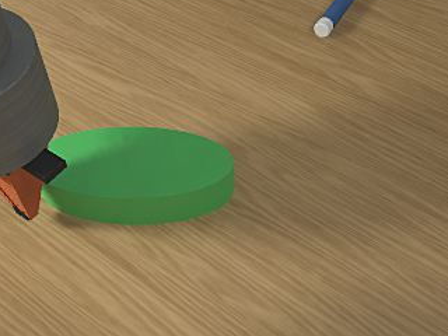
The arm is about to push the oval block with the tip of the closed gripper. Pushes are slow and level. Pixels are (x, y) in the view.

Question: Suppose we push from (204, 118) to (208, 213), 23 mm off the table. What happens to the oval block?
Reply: It slides, and turns clockwise by about 40° (seen from above).

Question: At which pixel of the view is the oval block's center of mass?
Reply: (133, 175)

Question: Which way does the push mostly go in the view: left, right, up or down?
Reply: down
